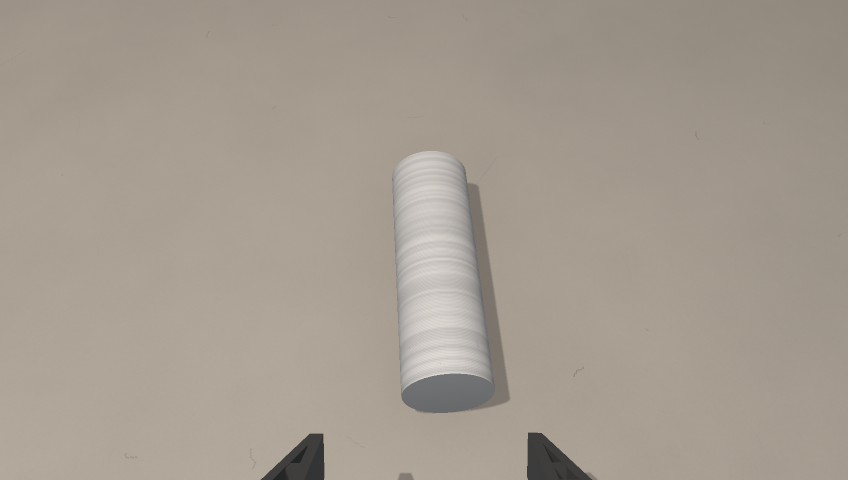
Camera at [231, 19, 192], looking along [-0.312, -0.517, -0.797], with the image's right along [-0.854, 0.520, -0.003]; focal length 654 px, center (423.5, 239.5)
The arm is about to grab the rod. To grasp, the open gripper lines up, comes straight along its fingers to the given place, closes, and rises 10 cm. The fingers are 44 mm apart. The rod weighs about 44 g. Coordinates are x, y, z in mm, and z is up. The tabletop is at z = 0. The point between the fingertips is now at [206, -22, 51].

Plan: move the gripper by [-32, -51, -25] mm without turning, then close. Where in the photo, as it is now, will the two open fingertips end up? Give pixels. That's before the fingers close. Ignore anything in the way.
[355, 284] and [500, 283]

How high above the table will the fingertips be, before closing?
26 mm

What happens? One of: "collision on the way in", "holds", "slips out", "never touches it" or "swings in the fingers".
slips out
